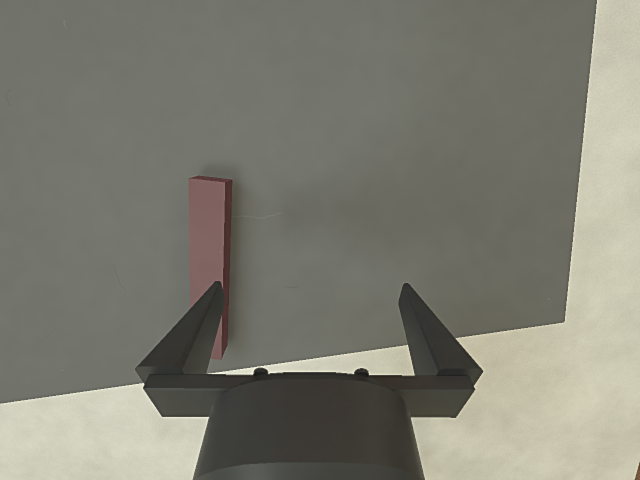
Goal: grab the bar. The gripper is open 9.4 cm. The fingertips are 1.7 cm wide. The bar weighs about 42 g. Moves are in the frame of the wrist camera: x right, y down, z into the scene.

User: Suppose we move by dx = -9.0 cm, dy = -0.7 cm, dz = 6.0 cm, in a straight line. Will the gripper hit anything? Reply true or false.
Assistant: true

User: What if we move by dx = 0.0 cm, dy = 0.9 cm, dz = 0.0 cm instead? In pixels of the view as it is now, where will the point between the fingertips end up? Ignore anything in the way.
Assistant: [312, 308]

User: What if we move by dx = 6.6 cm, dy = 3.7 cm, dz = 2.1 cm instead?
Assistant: [422, 347]

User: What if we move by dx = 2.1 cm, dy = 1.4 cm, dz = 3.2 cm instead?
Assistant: [346, 304]

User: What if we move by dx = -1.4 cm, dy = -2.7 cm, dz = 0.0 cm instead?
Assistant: [286, 241]
